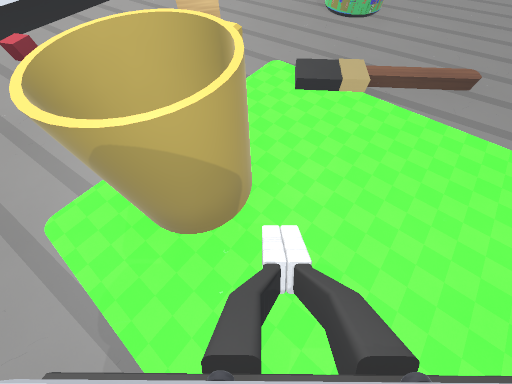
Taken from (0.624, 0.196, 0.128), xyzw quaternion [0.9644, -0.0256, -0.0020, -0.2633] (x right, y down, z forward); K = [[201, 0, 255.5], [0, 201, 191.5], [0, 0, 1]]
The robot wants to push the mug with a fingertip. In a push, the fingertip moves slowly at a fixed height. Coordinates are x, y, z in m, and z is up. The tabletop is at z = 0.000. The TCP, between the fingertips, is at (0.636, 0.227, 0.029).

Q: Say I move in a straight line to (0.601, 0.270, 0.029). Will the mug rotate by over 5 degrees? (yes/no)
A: no
